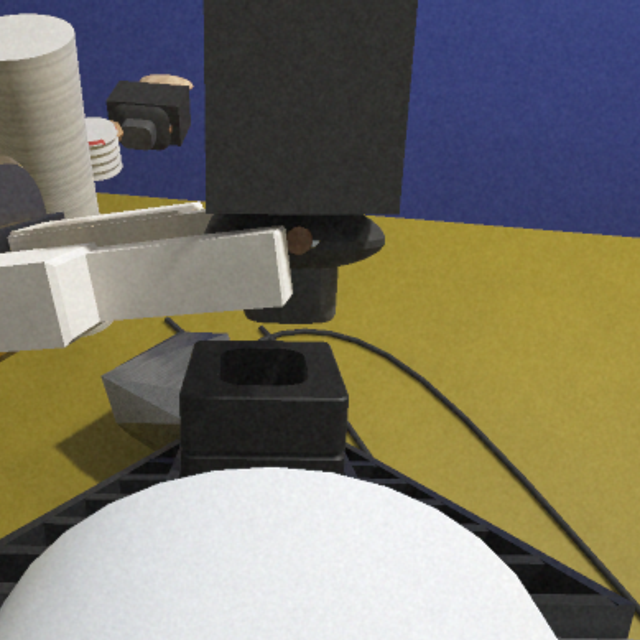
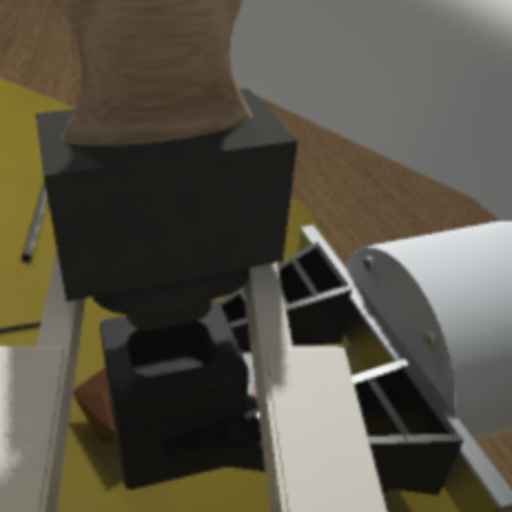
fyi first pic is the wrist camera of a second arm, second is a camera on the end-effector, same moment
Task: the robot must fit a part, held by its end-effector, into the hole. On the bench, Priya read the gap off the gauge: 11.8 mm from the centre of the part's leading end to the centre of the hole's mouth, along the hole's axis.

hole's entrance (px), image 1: [262, 365]
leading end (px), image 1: [287, 309]
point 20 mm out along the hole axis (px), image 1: [264, 267]
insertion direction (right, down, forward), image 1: [0.00, 0.94, 0.35]
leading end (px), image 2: [166, 304]
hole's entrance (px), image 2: [171, 346]
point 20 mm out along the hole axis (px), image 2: [169, 293]
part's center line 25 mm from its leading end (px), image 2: [163, 231]
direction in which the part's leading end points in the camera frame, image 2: [0.01, 0.81, 0.59]
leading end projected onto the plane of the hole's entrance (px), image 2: [167, 334]
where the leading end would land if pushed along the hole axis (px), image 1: [285, 365]

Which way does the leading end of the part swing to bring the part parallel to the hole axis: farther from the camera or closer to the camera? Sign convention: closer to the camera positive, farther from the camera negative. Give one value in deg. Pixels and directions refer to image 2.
0

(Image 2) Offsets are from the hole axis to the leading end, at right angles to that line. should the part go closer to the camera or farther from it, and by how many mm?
closer to the camera, 4.6 mm

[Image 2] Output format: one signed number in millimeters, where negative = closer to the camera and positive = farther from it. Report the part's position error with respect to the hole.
4.6

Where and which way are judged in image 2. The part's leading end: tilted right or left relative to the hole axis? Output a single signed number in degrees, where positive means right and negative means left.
0

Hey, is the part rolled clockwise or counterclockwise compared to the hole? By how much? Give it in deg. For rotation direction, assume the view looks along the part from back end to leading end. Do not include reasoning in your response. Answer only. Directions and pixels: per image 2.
1° counterclockwise

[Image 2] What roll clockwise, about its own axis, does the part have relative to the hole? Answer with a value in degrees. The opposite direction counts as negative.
-1

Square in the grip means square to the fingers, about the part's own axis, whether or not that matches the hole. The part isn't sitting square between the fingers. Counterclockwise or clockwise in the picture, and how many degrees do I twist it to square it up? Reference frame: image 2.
Clockwise, 14°

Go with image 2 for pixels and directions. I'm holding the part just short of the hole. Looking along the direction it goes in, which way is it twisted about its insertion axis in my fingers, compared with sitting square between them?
Counterclockwise
